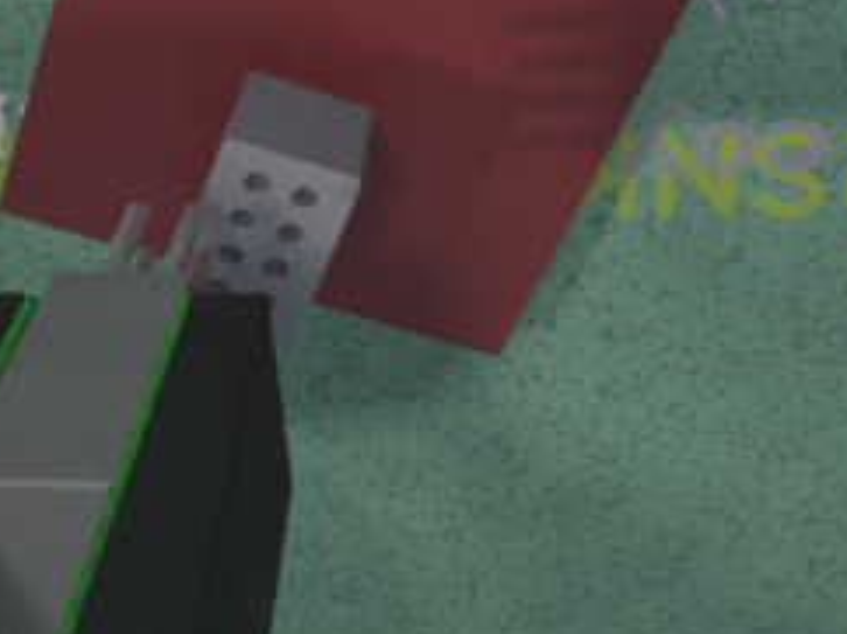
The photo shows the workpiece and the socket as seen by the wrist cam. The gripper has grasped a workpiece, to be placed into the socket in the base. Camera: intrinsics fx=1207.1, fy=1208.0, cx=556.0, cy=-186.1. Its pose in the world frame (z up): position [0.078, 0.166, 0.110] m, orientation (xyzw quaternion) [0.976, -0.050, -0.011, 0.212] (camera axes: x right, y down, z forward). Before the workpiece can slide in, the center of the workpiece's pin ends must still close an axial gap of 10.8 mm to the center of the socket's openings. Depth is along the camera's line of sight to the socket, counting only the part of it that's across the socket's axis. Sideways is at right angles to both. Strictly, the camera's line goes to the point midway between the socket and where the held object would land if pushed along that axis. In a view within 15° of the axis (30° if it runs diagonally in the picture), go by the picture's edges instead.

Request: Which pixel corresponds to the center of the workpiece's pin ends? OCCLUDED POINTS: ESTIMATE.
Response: (178, 275)

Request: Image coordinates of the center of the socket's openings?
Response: (259, 246)

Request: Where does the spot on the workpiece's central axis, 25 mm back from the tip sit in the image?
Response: (76, 533)

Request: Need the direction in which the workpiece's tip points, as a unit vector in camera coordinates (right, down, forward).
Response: [0.01, -0.41, 0.91]

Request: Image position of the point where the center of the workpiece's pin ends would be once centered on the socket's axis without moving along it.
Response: (234, 330)

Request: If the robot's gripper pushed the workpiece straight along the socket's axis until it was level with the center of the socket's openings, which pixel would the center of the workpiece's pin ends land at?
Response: (209, 193)

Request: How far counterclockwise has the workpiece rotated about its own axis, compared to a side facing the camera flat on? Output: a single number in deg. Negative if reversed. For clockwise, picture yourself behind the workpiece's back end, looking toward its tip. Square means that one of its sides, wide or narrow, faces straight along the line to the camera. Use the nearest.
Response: 23

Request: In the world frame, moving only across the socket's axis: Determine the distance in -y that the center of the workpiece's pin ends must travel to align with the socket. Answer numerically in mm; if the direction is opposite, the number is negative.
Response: 7.3

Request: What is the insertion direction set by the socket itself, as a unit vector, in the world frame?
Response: [0.00, 0.00, -1.00]

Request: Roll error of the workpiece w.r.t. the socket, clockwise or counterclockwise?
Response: counterclockwise

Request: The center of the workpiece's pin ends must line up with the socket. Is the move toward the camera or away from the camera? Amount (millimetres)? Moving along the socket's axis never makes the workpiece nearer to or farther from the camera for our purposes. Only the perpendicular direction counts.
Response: away, 5.0 mm

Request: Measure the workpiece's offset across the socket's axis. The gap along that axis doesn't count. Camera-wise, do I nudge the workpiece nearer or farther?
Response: farther

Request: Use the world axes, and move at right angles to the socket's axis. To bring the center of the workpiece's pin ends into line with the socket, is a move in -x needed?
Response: no

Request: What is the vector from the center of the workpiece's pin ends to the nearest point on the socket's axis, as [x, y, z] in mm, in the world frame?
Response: [3.6, -7.3, 0.0]
